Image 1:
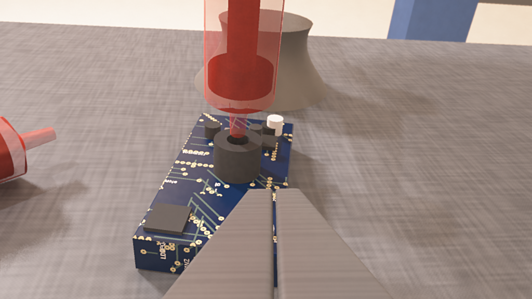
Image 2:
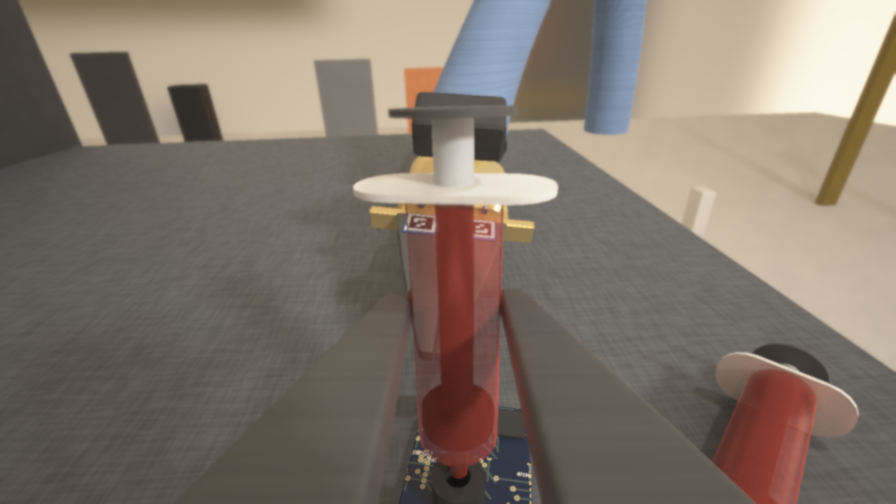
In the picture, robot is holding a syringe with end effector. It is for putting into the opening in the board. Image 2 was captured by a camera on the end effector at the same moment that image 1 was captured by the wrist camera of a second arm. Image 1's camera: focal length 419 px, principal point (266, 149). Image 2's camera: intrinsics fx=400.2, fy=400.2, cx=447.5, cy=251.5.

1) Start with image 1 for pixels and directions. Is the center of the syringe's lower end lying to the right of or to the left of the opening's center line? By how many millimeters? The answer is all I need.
left, 0.3 mm
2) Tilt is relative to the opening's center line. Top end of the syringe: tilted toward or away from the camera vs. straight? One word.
toward
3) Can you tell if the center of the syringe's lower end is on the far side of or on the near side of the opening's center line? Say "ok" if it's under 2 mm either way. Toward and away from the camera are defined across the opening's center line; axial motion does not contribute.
ok
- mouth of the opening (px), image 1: (238, 139)
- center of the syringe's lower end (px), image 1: (237, 133)
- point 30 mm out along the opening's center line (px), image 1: (243, 48)
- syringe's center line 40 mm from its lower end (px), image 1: (243, 8)
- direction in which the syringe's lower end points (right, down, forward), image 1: [-0.08, 0.80, 0.60]
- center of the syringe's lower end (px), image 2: (458, 470)
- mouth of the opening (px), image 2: (457, 475)
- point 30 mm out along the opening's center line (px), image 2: (456, 400)
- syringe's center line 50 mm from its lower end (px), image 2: (456, 316)
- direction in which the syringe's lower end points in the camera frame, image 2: [0.02, 0.93, 0.36]
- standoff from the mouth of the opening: 2.1 mm
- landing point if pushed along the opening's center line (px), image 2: (458, 475)
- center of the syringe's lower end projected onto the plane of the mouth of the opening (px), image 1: (237, 139)
